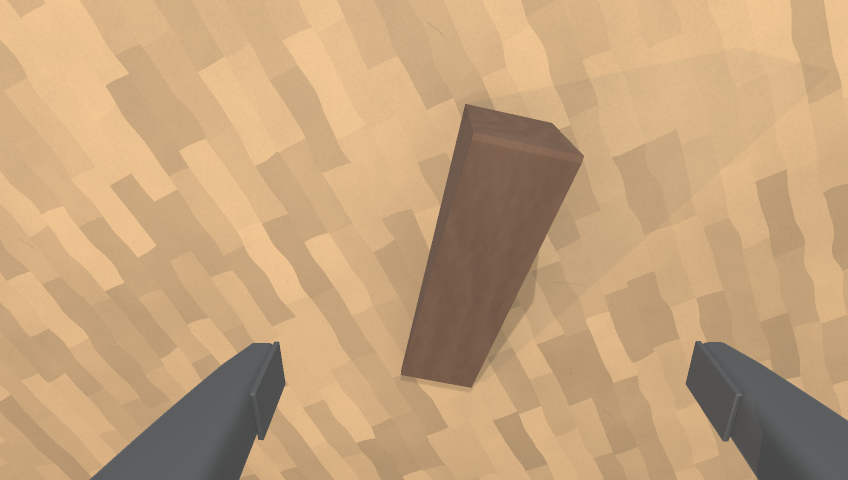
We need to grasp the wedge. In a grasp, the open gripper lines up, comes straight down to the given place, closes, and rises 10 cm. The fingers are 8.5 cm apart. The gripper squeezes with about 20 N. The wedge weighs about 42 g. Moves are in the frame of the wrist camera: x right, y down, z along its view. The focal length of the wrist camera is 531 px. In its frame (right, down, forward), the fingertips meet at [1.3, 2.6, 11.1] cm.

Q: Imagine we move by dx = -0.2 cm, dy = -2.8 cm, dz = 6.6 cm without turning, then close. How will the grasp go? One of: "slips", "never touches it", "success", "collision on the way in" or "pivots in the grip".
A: success

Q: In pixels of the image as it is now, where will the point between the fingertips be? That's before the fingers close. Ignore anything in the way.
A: [454, 232]

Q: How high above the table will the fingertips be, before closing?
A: 1.1 cm
